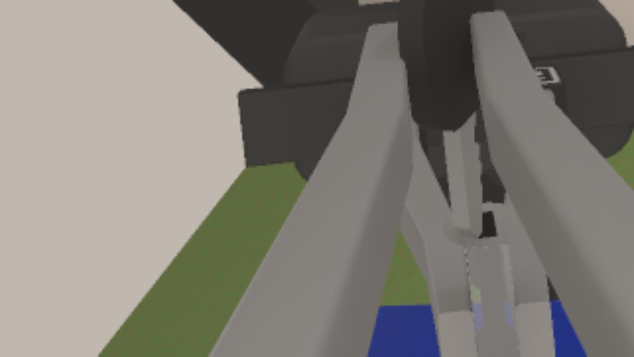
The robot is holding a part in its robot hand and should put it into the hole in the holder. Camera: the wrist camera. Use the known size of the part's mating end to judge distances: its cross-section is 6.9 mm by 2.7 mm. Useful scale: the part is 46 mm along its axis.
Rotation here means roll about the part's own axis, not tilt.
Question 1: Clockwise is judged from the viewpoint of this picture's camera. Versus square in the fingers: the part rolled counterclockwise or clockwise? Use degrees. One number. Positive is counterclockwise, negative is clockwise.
-26
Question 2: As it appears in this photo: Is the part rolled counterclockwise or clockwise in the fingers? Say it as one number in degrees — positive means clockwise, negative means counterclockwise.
26
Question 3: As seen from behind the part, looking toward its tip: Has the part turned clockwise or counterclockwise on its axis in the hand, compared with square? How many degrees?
26° clockwise
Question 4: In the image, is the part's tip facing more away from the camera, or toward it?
away
